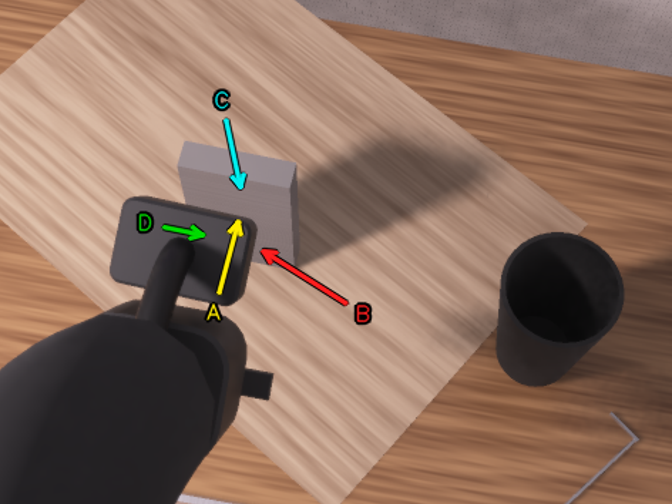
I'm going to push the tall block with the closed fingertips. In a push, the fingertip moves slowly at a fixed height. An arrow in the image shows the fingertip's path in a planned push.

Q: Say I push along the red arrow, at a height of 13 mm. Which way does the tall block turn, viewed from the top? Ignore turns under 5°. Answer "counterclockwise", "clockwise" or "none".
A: counterclockwise
